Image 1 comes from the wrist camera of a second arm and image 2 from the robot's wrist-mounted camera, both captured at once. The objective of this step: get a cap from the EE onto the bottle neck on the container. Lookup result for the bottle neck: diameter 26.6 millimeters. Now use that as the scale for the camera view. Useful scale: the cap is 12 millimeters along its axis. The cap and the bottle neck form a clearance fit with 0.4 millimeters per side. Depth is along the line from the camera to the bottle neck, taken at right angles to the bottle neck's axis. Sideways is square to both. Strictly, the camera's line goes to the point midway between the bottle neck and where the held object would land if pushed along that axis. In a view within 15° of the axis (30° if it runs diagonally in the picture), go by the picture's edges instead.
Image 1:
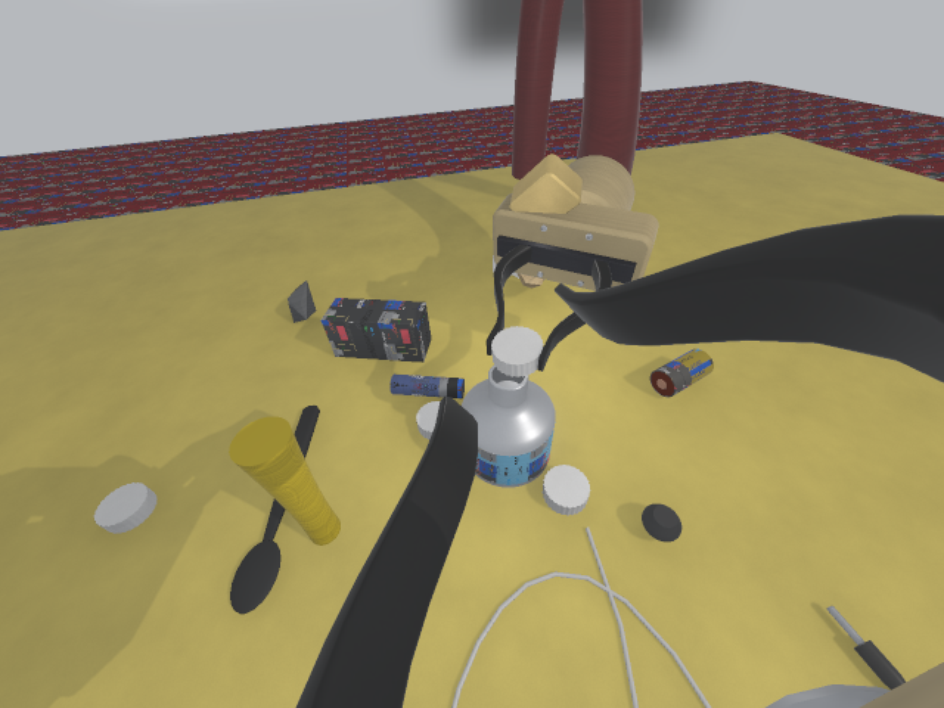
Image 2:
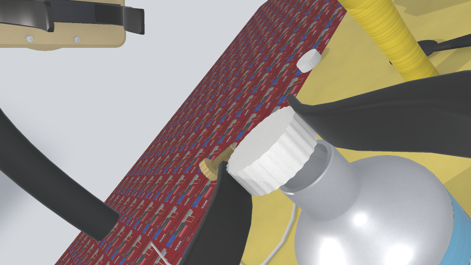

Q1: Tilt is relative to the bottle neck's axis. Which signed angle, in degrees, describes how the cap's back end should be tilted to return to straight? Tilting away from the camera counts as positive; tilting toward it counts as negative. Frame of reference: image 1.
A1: +6.4°
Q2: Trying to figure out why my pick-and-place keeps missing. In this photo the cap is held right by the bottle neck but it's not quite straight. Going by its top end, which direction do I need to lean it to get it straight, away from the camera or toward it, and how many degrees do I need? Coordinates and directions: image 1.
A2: Away from the camera, 6.4°
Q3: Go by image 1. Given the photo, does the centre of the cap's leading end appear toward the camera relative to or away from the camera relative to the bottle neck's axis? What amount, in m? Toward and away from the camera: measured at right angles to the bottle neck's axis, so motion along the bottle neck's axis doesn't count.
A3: away, 0.0051 m
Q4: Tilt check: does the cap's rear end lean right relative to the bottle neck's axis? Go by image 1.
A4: no
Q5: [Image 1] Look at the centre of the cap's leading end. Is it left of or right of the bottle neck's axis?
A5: right
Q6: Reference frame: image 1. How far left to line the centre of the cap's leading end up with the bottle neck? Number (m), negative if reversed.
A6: 0.0056
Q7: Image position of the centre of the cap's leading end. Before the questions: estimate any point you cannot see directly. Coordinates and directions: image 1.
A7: (517, 357)
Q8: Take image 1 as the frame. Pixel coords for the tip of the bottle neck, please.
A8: (508, 374)
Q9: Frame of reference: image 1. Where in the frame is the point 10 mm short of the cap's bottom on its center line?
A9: (517, 346)
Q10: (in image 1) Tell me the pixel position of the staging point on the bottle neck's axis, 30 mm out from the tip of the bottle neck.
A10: (509, 340)
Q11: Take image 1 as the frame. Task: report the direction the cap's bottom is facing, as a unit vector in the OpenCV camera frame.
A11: [0.10, 0.66, 0.74]
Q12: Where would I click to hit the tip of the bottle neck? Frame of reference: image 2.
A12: (303, 165)
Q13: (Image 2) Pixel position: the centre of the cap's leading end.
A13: (281, 161)
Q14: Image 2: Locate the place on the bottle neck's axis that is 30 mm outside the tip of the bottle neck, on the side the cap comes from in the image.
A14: (251, 113)
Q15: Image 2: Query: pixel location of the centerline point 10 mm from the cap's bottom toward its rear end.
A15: (262, 141)
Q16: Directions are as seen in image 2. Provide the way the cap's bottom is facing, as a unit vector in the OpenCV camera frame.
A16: [0.69, 0.69, 0.21]
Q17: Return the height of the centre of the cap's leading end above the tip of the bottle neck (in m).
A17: 0.0114 m
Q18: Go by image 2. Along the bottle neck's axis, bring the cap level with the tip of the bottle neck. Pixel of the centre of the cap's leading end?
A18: (301, 179)
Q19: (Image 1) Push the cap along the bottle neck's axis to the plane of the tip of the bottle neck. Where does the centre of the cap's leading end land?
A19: (516, 369)
